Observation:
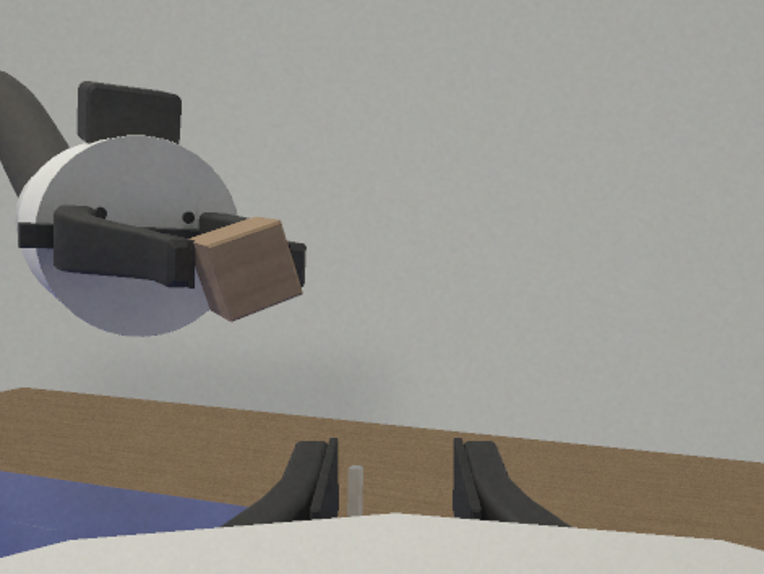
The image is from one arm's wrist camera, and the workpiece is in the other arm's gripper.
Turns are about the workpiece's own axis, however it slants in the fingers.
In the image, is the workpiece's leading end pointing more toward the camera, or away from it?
Toward
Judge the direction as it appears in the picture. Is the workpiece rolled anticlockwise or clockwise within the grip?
Anticlockwise
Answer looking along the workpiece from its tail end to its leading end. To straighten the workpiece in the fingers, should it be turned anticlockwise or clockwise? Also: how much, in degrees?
Anticlockwise, 21 degrees
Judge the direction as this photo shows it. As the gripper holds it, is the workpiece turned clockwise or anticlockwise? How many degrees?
Anticlockwise, 21 degrees
